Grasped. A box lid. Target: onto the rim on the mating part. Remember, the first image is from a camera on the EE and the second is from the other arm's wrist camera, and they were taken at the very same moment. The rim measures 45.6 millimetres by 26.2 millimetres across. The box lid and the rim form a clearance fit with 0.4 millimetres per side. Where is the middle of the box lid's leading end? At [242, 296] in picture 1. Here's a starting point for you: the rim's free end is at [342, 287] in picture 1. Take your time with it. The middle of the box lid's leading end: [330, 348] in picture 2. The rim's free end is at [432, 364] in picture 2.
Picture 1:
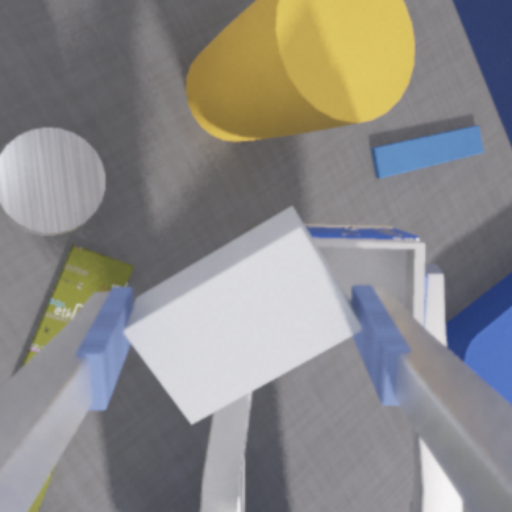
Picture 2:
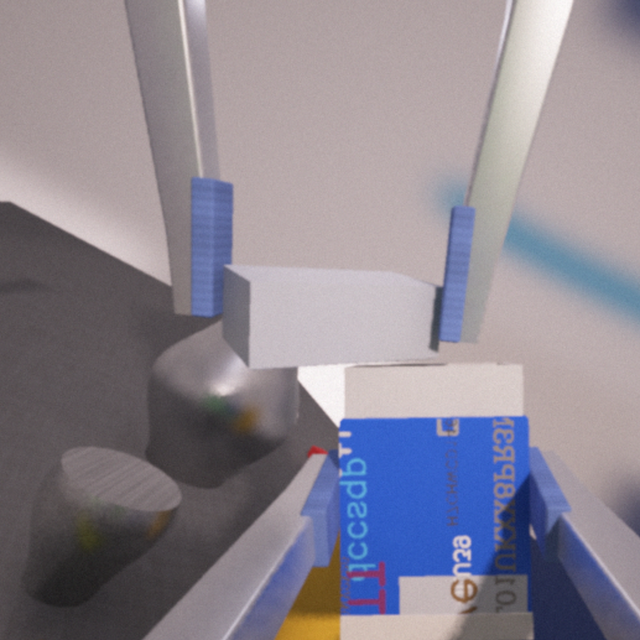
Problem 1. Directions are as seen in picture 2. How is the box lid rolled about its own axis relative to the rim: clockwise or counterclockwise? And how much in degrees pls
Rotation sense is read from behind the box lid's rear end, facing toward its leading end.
Counterclockwise, 32°
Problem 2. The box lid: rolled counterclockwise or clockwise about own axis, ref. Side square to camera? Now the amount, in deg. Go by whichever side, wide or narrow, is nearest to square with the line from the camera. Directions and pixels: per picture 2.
Counterclockwise, 22°
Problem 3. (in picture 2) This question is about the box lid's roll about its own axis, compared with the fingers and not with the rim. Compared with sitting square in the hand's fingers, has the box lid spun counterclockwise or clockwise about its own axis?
Counterclockwise
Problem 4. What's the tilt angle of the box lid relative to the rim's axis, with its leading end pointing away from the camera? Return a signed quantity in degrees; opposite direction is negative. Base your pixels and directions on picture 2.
14
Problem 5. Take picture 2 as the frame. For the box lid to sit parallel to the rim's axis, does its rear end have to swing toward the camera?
No
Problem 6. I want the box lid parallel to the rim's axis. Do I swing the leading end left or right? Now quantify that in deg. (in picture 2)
Right, 5°
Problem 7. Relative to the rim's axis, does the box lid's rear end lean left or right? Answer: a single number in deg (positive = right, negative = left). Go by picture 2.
5
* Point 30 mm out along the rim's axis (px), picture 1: [352, 308]
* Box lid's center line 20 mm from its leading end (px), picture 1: [243, 330]
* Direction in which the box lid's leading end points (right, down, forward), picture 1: [-0.02, -0.25, 0.97]
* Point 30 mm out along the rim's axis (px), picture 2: [431, 257]
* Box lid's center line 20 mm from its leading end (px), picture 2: [334, 275]
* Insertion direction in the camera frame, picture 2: [0.01, 1.00, -0.01]
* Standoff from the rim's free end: 4.9 mm
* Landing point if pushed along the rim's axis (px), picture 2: [330, 366]
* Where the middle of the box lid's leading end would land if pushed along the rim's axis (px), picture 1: [244, 293]
